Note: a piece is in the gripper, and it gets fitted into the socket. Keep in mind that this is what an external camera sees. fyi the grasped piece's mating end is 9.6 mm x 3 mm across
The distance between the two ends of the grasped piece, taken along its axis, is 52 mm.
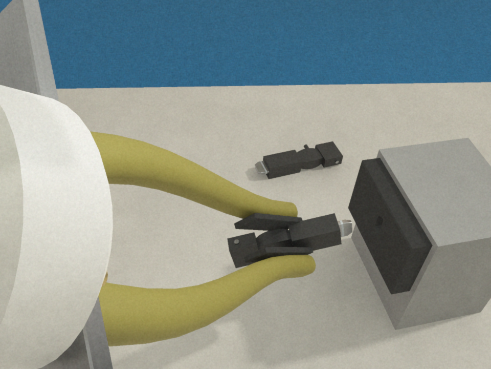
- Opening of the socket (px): (378,224)
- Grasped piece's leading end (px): (351,225)
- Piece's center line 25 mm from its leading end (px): (294,239)
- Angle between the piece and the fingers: 59.9°
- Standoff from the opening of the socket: 1.3 cm
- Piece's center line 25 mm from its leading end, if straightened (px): (295,234)
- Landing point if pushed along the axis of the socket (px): (379,221)
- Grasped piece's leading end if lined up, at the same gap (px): (350,229)
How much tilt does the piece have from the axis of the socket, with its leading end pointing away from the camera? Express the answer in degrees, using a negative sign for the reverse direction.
-14.9
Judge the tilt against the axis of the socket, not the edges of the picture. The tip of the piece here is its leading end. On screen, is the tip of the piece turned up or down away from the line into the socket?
up
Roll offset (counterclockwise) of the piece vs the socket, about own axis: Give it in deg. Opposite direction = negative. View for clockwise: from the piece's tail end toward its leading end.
-1.0
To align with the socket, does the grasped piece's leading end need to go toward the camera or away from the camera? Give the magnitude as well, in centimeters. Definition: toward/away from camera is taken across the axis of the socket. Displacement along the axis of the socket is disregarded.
0.1 cm away
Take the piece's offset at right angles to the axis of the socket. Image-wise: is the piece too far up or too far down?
Too far up
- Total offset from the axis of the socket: 0.2 cm
